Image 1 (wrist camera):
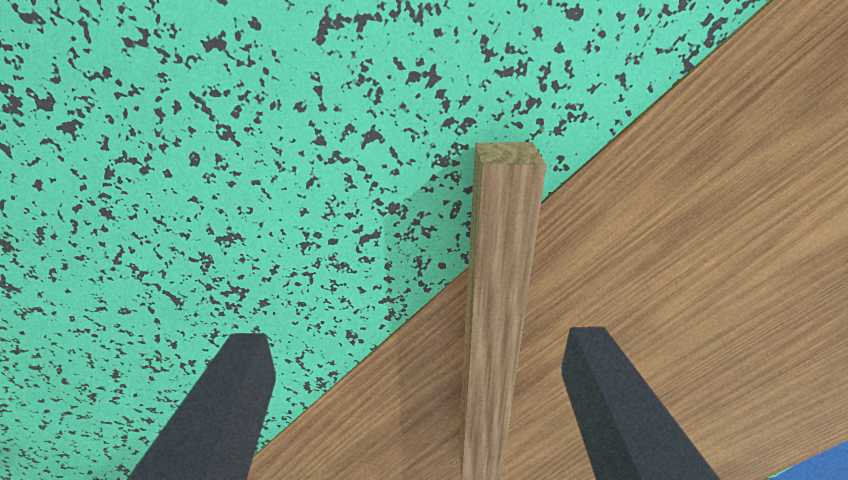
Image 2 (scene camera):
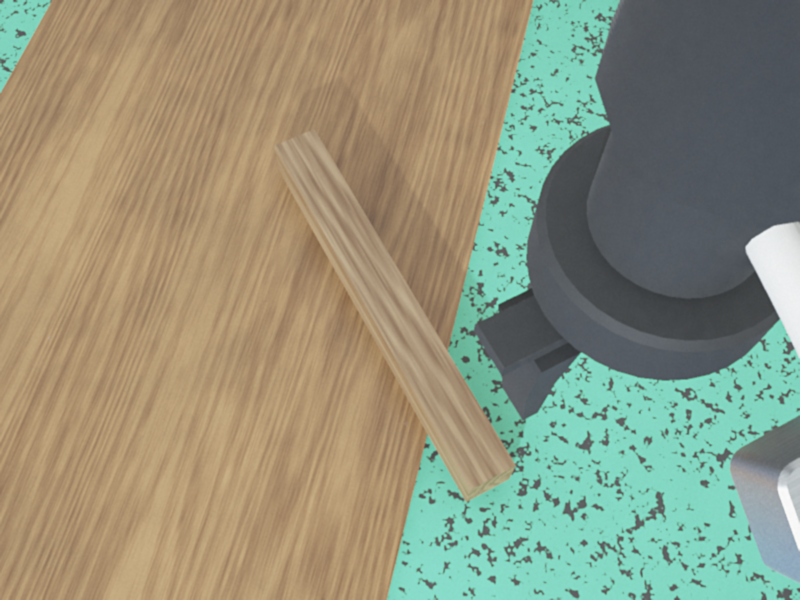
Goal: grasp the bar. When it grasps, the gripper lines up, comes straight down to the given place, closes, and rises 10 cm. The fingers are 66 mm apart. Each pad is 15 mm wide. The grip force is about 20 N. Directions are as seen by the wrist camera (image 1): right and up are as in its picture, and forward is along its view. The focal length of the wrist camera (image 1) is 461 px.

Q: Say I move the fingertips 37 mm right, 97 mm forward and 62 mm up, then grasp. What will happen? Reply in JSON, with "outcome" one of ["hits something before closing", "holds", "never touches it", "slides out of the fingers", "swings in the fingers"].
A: {"outcome": "holds"}
